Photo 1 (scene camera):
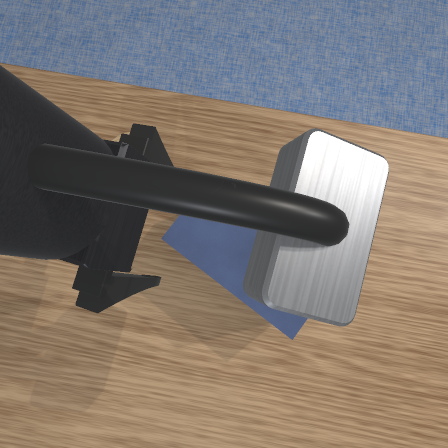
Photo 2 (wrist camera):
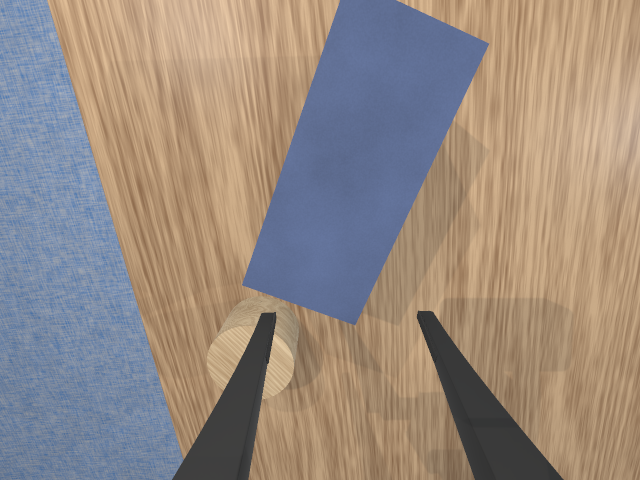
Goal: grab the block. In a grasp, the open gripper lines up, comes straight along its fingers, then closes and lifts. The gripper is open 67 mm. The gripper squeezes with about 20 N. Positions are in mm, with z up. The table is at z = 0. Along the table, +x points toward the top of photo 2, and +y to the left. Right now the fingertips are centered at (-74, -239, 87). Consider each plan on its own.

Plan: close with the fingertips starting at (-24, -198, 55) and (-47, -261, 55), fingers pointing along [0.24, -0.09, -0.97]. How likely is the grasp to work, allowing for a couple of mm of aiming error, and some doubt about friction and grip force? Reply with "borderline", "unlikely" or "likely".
likely

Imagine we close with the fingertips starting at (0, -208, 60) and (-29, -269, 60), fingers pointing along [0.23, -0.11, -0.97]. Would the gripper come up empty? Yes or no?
No

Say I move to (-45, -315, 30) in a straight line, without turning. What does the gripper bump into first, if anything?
The block

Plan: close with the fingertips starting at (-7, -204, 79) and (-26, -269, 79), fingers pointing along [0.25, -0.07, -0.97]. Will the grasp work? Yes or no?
Yes

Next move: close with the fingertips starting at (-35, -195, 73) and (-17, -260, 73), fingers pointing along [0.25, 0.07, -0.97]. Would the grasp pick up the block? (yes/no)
no

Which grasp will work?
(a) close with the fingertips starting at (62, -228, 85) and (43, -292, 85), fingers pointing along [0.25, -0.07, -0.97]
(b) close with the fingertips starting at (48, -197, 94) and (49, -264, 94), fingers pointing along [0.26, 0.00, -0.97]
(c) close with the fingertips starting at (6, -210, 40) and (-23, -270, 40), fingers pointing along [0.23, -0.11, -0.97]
(c)

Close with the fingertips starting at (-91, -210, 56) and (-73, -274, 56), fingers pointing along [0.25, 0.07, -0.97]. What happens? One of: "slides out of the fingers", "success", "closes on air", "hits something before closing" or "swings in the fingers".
slides out of the fingers

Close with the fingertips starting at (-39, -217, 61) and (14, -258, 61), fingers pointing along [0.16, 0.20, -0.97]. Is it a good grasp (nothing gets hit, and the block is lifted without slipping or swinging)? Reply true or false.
false

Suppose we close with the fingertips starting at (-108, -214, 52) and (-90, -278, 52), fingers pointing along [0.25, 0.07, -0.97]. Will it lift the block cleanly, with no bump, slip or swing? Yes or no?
No

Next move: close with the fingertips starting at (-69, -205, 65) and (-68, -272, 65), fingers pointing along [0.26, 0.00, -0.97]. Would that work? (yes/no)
no

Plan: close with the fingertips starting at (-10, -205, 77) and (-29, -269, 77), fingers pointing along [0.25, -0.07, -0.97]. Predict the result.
It's held firmly, and lifts cleanly.

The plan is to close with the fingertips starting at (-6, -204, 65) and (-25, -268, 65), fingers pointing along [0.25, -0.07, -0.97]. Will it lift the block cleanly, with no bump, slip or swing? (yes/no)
yes
